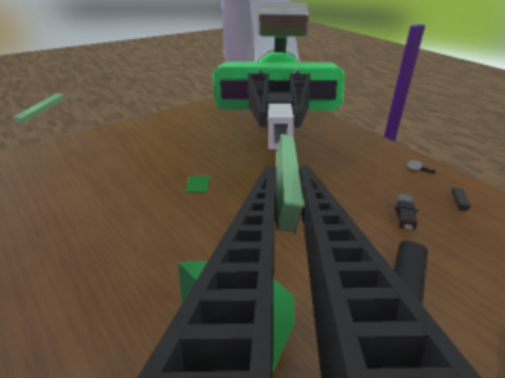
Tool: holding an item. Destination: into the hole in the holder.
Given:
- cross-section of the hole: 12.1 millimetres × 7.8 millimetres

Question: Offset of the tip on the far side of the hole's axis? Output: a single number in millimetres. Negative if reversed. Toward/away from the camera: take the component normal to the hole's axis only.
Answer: -1
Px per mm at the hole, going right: 1.7
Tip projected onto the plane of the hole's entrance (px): (283, 132)
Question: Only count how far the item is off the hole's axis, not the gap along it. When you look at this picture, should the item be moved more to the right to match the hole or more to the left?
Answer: left
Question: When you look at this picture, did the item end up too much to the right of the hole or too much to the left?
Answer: right
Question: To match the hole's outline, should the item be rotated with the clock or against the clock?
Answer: against
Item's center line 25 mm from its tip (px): (285, 161)
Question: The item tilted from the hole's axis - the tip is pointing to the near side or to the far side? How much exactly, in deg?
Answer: 1 deg to the far side
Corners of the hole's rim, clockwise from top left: (273, 123), (287, 123), (287, 143), (273, 143)
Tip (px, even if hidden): (284, 144)
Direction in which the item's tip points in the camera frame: [-0.03, -0.41, 0.91]
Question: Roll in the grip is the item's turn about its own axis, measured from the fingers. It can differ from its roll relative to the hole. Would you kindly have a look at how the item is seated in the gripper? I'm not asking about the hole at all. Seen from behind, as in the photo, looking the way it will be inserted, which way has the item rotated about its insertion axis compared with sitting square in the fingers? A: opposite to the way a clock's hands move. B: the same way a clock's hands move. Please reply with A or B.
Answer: B
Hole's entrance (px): (280, 133)
